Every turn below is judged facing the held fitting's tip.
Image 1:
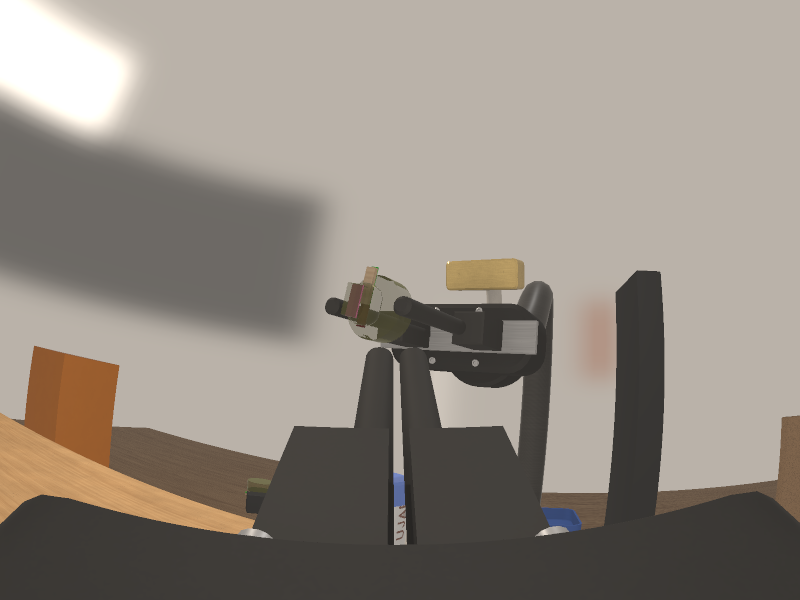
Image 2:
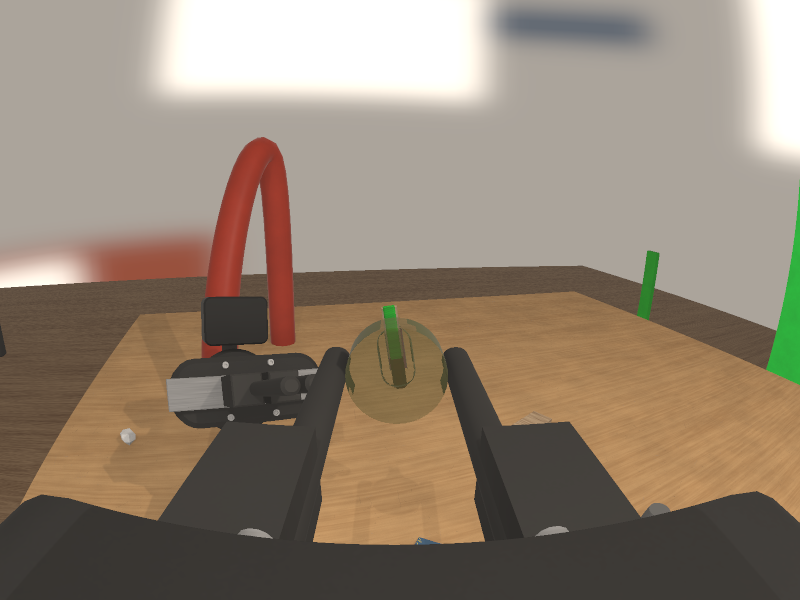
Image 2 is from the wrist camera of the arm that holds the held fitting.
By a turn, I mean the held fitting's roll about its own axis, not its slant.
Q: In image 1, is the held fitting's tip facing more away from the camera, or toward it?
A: Toward

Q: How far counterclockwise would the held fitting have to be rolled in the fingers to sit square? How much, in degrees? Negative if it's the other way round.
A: 8

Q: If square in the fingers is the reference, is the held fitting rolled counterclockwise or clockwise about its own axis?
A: Clockwise
